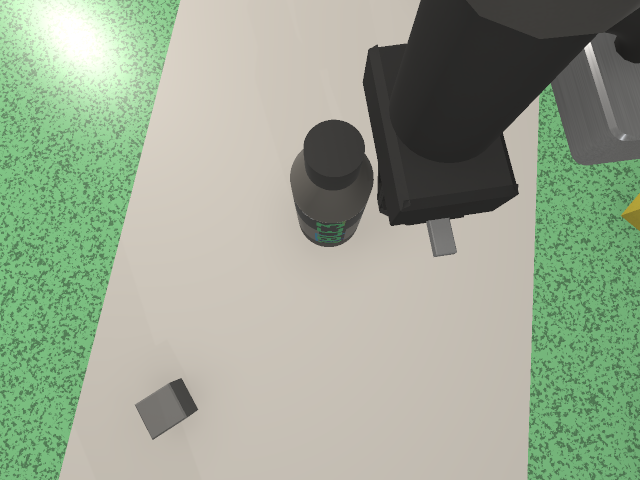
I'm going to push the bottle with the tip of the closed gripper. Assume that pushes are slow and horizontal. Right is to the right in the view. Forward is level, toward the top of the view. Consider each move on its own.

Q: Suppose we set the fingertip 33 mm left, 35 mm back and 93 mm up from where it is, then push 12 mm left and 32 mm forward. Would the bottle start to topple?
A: Yes

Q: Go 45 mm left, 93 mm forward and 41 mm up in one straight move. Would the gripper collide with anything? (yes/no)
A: yes

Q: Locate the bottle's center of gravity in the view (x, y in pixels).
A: [330, 195]
